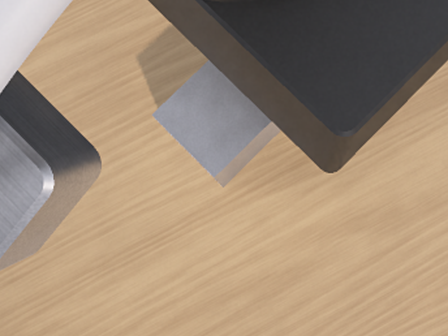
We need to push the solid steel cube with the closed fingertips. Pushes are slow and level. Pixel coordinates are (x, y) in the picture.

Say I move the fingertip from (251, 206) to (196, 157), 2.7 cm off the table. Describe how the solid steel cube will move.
It slides, and turns clockwise by about 30° (seen from above).
